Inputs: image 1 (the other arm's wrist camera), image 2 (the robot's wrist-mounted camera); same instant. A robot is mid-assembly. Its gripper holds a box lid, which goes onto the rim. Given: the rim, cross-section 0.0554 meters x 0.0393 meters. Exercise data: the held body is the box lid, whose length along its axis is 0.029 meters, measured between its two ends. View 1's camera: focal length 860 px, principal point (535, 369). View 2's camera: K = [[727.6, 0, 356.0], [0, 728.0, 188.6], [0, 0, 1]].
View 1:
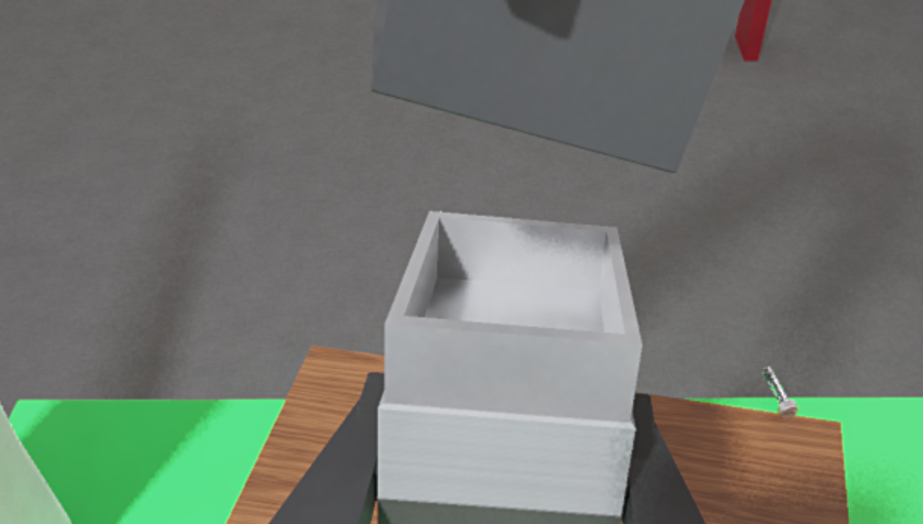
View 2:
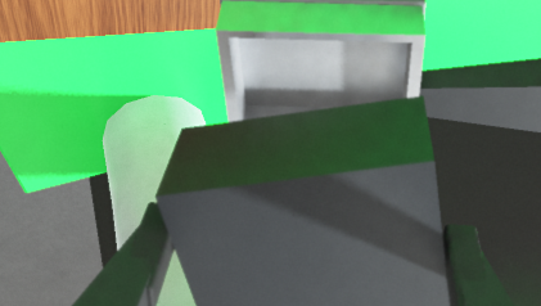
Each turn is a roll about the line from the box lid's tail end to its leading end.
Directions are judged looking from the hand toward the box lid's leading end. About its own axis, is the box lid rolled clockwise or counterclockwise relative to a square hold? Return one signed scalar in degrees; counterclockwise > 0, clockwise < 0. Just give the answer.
13.9

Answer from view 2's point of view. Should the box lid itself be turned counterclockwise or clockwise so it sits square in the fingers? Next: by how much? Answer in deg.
clockwise, 13.9 degrees

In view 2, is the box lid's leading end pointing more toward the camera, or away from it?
away

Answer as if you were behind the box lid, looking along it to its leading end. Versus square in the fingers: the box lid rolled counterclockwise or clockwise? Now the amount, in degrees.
counterclockwise, 13.9 degrees
